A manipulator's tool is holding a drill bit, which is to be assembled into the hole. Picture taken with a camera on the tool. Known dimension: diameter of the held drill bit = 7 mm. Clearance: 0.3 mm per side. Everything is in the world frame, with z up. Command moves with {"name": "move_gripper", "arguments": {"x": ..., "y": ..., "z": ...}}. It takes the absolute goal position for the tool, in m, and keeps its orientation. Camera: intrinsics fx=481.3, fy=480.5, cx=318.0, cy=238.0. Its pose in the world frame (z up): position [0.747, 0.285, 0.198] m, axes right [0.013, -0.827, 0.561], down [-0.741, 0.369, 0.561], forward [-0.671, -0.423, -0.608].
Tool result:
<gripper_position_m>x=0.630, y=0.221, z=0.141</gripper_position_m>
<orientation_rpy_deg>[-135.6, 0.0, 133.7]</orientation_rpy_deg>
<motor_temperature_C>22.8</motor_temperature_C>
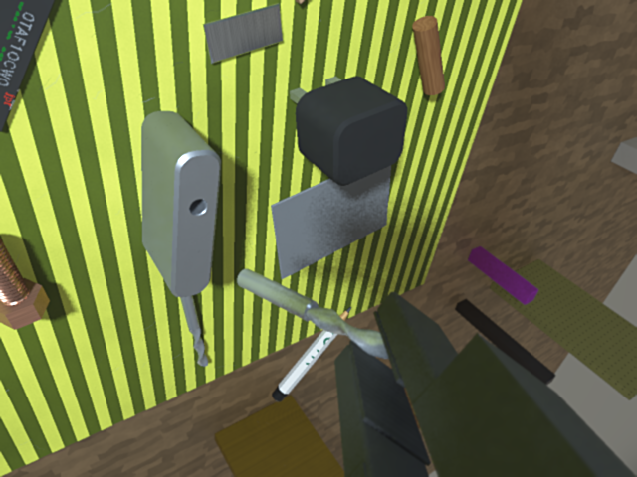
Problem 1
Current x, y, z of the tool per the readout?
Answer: x=0.630, y=0.221, z=0.141

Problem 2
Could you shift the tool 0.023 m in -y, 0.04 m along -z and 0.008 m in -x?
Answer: {"name": "move_gripper", "arguments": {"x": 0.622, "y": 0.198, "z": 0.101}}
